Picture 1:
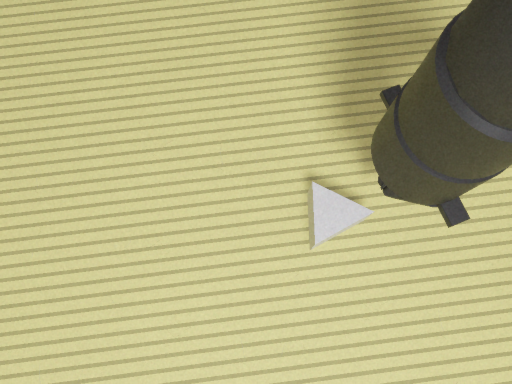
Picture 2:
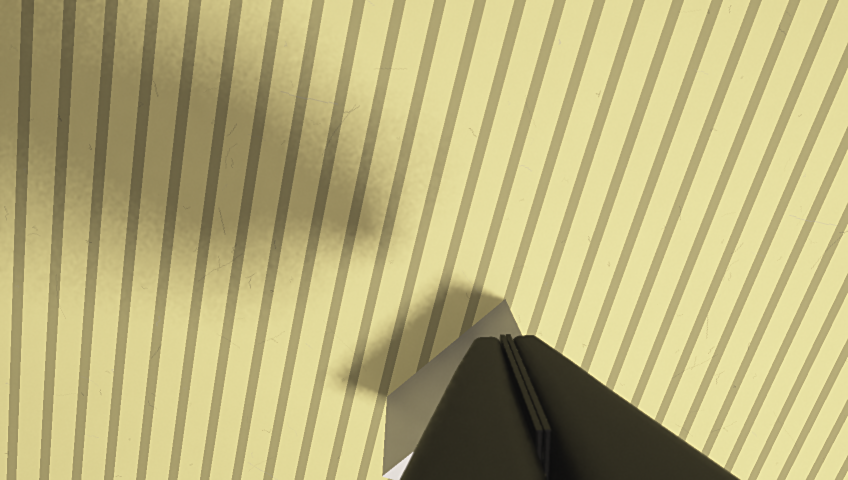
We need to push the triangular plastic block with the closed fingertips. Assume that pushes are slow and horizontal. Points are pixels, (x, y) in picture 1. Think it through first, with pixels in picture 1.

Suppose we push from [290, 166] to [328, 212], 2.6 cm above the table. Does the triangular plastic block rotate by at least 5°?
Center of mass: [330, 216]
The line of the push goes through the center of mass.
The fingertip meets that side 38° from head-on, so it slides along it, and the force ends up left of the center of mass.
That turns it clockwise.
Answer: Yes.
